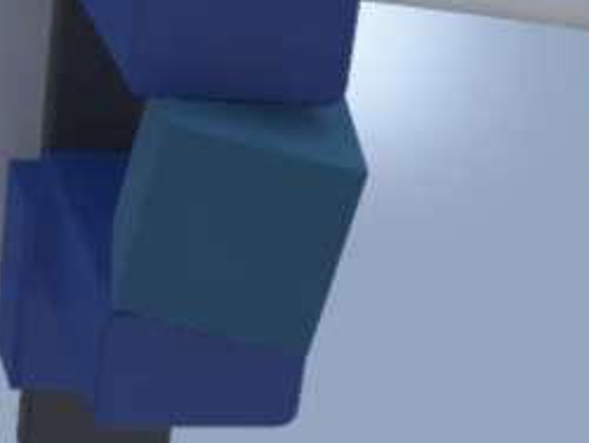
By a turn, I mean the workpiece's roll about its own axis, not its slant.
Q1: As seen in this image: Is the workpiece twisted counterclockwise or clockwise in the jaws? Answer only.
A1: clockwise
